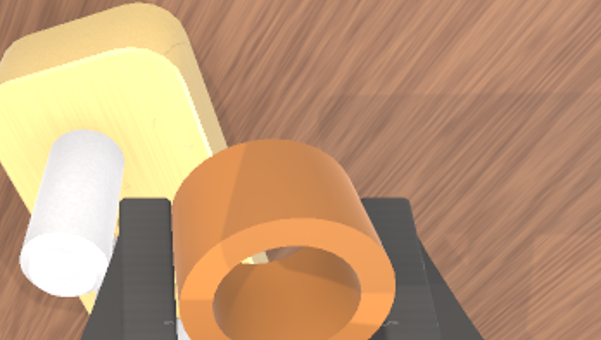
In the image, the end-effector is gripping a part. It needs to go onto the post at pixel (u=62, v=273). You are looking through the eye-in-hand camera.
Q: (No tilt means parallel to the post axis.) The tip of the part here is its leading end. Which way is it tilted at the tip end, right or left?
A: left

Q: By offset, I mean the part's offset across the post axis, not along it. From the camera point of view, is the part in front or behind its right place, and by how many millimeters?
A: In front, 21.9 mm

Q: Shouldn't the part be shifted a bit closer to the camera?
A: No

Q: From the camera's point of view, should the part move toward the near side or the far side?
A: Toward the far side.

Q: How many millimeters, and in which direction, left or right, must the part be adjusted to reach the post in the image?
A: 32.7 mm, left

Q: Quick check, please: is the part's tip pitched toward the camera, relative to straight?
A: No
